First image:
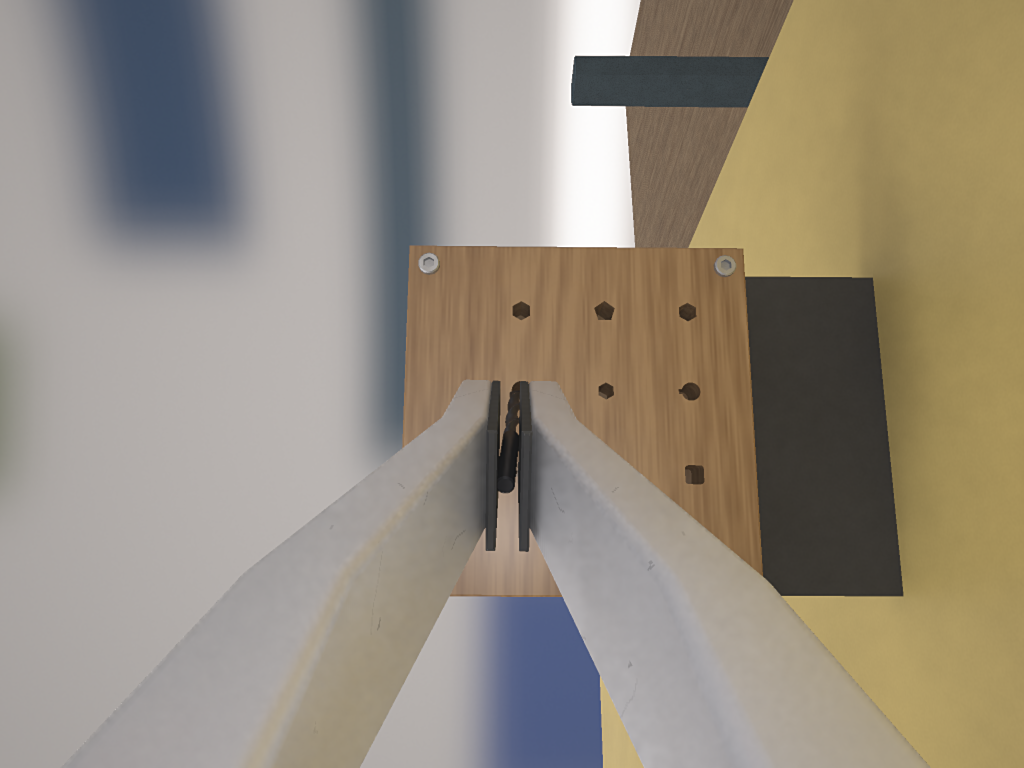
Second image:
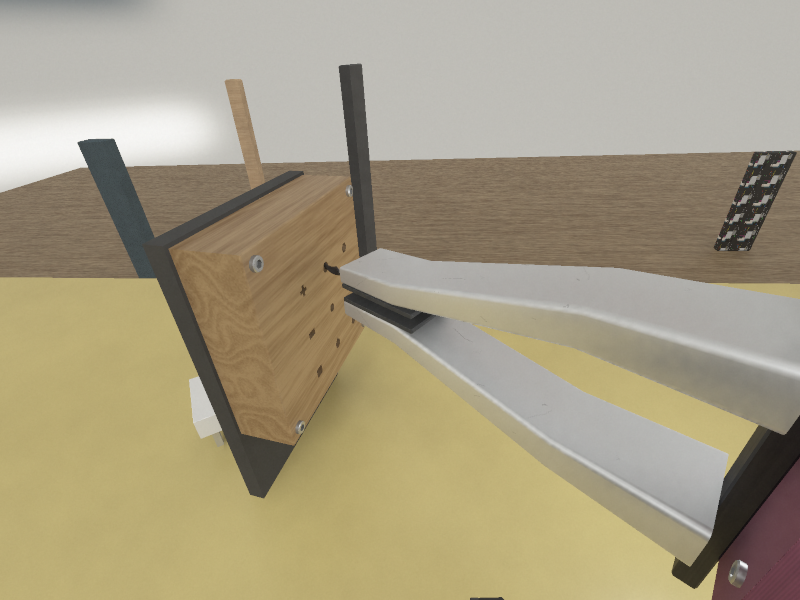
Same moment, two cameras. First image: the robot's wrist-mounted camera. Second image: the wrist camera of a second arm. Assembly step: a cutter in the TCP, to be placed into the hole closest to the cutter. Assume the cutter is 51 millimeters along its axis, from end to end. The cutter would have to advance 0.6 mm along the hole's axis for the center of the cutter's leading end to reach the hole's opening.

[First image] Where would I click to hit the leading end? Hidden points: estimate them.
[516, 393]

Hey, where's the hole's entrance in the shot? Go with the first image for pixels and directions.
[521, 390]

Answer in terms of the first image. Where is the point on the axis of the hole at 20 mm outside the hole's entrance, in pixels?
[522, 373]

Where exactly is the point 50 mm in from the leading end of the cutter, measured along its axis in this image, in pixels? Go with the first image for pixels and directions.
[505, 484]

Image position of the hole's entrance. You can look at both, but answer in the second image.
[325, 267]

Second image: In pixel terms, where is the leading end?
[325, 265]

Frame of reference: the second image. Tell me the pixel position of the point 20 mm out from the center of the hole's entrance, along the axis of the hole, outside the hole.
[367, 271]

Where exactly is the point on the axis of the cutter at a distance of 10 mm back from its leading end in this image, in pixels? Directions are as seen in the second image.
[338, 271]

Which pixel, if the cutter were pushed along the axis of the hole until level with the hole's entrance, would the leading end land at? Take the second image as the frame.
[324, 265]

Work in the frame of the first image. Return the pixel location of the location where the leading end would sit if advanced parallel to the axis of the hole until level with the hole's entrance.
[516, 393]

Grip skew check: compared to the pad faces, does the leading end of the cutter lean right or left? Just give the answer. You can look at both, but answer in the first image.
right

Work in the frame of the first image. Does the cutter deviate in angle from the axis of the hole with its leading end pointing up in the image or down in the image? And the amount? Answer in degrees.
up, 31 deg

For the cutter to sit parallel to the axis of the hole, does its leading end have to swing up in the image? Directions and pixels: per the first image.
no

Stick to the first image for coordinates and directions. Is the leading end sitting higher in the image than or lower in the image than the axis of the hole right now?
lower

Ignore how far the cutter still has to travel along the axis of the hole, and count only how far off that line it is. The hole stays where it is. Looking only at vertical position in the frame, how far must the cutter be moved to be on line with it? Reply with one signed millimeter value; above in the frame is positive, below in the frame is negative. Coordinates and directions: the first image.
+0.9 mm

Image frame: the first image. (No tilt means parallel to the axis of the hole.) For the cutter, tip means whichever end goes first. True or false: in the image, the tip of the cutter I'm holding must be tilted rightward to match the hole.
False

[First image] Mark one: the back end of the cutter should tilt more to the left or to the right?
right

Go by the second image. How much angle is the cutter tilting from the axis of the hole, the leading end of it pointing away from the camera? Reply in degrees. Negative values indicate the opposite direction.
+29

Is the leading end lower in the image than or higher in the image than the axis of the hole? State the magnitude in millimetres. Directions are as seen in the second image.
higher, 0.5 mm

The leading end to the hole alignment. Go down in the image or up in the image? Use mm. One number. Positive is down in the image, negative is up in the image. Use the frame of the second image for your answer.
+0.5
